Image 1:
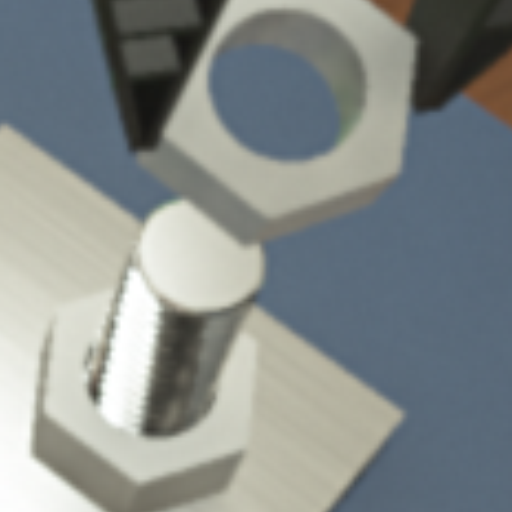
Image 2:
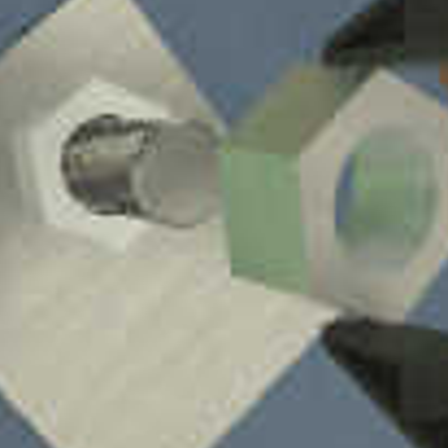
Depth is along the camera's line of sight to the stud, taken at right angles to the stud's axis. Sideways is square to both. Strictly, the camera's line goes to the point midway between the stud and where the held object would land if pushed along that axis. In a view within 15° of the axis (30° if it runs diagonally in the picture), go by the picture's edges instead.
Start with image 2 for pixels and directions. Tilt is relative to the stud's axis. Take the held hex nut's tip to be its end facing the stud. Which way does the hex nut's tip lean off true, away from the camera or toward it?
Toward

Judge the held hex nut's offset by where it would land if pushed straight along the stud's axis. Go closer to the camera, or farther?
Closer.
